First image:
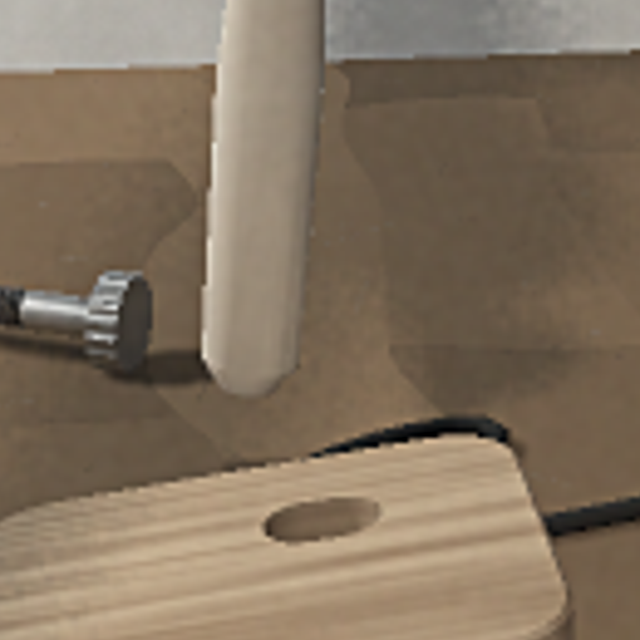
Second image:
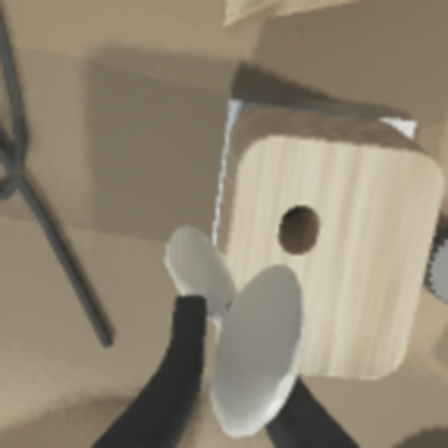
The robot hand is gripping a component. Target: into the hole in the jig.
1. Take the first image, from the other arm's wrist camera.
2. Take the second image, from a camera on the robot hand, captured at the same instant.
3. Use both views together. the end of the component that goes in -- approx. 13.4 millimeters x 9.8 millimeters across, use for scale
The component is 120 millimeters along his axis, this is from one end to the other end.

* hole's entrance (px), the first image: [321, 519]
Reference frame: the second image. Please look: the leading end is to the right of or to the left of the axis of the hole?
left
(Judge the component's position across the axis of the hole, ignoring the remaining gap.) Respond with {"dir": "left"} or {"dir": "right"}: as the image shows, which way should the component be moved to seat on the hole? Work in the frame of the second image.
{"dir": "right"}
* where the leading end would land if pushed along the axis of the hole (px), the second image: [182, 241]
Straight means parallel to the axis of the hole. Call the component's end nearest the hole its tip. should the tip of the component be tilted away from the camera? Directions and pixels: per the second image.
no
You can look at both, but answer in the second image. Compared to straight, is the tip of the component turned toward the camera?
No
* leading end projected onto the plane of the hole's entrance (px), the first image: [254, 426]
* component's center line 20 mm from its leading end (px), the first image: [259, 237]
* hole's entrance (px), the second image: [299, 230]
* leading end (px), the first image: [249, 386]
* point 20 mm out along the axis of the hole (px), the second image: [309, 254]
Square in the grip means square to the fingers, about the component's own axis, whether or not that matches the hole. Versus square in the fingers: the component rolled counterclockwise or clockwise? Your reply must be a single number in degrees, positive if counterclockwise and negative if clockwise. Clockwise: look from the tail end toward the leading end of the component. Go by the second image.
-24
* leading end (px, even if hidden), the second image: [183, 247]
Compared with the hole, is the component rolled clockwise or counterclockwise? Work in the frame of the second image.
clockwise
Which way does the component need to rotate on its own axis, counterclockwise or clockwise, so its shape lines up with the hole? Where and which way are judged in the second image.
counterclockwise
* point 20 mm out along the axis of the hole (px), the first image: [305, 362]
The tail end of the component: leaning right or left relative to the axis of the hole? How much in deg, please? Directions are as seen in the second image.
8° right
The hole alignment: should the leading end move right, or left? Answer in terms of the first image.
right
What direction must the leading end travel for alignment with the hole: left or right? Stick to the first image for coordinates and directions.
right
